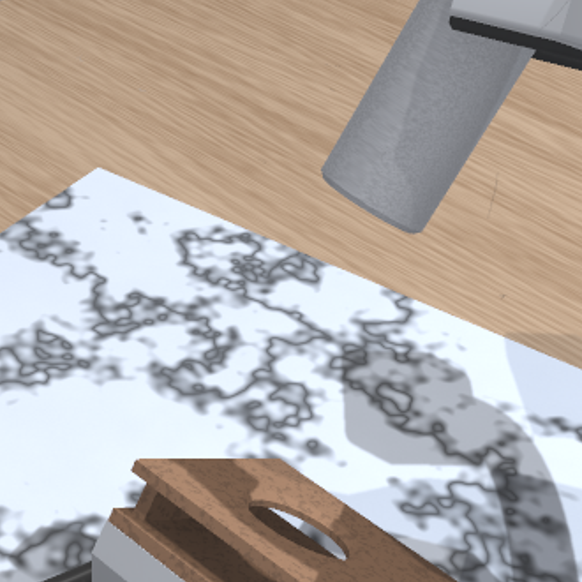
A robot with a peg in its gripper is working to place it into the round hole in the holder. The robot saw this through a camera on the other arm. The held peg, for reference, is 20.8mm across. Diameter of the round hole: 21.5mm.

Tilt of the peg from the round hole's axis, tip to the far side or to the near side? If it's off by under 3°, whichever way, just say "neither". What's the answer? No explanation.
neither
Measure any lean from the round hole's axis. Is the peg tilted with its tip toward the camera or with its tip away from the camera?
It's tilted 2° with its tip away from the camera.
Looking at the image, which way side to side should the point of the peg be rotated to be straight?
Right
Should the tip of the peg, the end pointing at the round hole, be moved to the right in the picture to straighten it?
Yes
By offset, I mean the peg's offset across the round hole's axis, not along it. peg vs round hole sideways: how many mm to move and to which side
16 mm, right
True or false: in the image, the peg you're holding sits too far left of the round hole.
True
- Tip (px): (368, 205)
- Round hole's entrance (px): (302, 523)
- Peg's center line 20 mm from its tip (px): (432, 100)
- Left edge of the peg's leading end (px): (323, 177)
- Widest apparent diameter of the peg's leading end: 106 px
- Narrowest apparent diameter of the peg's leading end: 11 px
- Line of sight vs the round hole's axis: 73°
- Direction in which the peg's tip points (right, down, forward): [-0.49, 0.78, 0.38]
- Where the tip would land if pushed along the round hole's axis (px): (229, 485)
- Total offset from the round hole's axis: 16 mm
